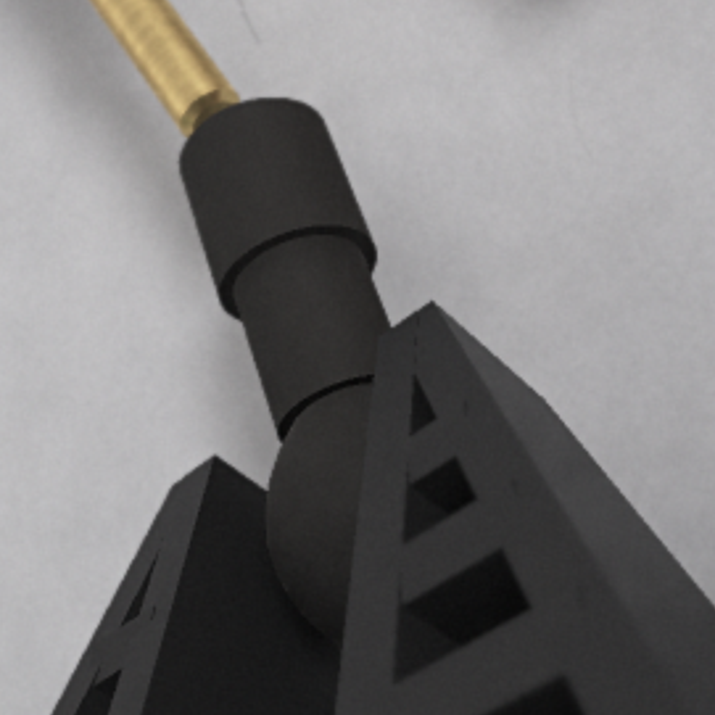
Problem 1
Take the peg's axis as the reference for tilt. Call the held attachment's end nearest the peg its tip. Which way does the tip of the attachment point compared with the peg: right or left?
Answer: Right
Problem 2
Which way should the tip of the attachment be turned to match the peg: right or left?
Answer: Left
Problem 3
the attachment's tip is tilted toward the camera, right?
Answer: no
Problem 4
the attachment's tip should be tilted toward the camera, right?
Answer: yes
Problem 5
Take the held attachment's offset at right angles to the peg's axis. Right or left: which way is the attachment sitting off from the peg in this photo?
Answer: right
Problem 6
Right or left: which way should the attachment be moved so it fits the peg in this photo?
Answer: left
